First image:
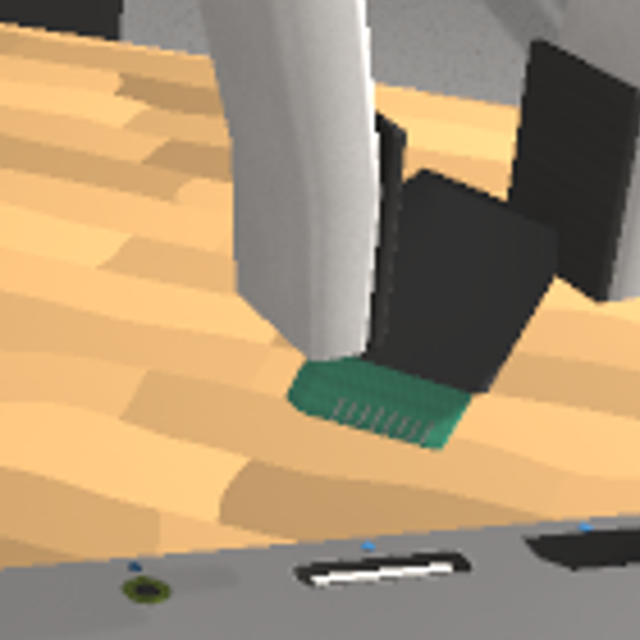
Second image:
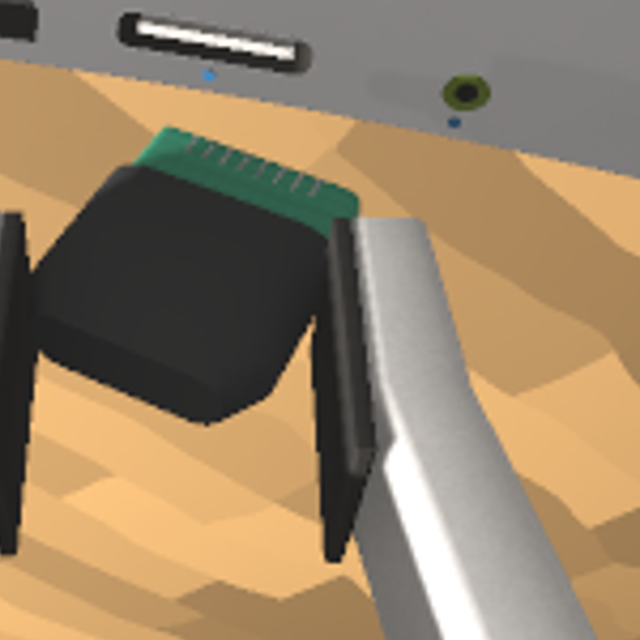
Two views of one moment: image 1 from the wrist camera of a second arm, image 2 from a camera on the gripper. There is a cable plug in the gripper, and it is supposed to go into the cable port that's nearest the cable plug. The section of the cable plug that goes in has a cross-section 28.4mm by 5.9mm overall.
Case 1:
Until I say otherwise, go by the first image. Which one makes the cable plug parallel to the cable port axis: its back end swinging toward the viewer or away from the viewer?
toward

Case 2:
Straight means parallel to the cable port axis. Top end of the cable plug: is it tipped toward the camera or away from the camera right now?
away

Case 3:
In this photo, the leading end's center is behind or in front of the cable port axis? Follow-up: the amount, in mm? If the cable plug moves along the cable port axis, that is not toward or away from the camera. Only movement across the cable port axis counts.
3.7 mm in front

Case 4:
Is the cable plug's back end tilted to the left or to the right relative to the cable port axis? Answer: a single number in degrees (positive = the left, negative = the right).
-18.5

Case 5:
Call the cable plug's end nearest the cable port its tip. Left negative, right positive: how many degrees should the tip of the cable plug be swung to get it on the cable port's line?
18.5°

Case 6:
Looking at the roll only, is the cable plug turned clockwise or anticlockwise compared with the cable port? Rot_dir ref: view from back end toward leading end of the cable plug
anticlockwise

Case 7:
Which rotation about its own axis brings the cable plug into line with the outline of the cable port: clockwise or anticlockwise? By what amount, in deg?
6.9° clockwise

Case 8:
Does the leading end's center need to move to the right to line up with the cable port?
yes

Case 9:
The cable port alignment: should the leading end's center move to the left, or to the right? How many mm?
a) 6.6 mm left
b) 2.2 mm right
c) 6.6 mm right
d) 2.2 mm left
c
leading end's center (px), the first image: (364, 424)
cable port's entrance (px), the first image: (384, 568)
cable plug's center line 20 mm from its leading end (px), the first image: (433, 303)
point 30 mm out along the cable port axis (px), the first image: (417, 393)
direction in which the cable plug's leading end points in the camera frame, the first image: [-0.42, 0.83, 0.36]
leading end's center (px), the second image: (258, 172)
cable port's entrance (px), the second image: (215, 43)
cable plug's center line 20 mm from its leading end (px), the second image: (188, 273)
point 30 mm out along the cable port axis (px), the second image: (197, 187)
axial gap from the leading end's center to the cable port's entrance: 25.5 mm
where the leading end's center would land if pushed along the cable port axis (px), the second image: (266, 52)
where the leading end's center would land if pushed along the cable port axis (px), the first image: (338, 573)
